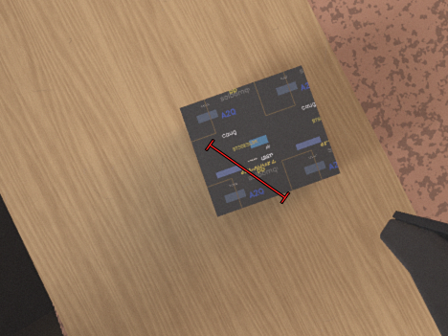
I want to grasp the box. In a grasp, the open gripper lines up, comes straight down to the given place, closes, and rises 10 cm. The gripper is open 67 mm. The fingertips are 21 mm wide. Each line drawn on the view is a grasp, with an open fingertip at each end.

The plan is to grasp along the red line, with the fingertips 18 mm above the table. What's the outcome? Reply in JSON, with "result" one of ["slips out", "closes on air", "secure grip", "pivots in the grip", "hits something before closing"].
{"result": "hits something before closing"}
